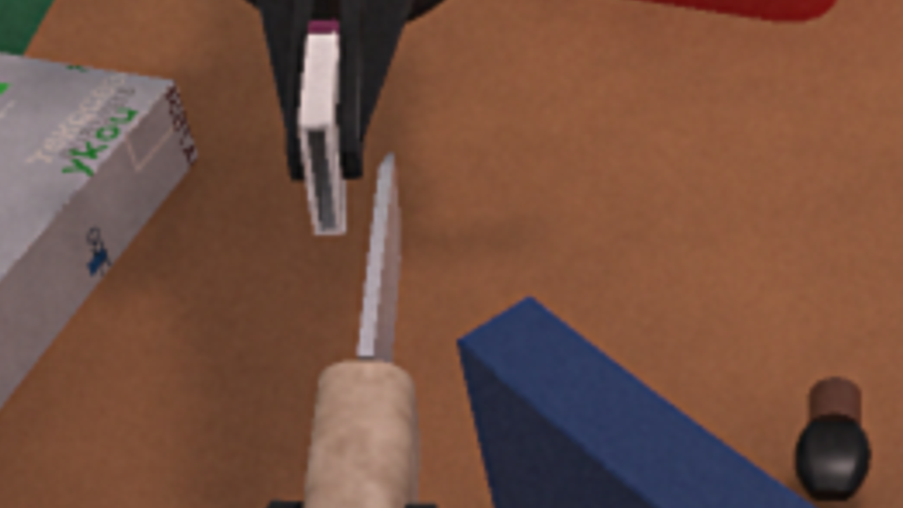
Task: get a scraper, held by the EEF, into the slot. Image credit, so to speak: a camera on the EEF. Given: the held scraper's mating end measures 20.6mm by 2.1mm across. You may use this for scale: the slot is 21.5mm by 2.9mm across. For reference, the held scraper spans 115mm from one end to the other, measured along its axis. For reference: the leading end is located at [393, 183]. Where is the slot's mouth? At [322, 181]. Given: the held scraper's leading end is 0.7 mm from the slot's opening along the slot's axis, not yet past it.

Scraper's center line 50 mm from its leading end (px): [370, 416]
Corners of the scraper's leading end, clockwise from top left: [387, 153], [394, 153], [399, 211], [393, 211]
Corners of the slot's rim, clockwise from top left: [306, 130], [324, 129], [337, 230], [320, 230]
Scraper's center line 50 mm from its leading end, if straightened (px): [400, 398]
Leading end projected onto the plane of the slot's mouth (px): [393, 180]

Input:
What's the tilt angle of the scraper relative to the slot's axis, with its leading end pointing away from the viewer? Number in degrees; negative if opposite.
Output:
-5

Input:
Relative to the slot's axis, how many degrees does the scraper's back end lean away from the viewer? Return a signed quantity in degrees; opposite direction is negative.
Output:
5

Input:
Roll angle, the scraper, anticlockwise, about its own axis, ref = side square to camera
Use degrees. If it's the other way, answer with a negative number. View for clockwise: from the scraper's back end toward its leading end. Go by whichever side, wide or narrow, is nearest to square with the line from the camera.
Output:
8

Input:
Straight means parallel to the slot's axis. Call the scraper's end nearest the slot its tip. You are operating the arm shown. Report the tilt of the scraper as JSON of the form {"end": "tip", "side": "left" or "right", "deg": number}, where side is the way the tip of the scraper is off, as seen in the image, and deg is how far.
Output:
{"end": "tip", "side": "right", "deg": 5}

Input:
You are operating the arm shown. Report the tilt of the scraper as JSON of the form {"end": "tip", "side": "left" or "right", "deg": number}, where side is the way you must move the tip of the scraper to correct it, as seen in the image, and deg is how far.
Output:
{"end": "tip", "side": "left", "deg": 5}

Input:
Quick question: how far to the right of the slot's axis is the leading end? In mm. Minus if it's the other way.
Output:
12

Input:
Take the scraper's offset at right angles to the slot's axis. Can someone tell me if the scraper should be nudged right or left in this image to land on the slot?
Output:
It should be nudged left.
